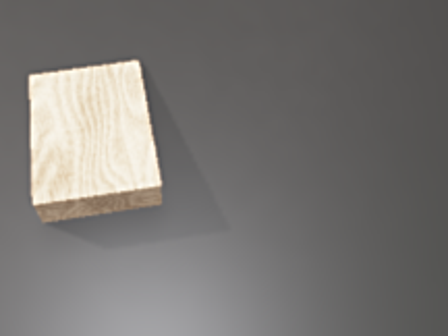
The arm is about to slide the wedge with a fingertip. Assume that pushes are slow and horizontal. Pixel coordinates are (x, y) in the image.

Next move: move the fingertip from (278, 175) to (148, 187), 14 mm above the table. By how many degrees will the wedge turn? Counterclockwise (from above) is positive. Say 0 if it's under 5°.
-10
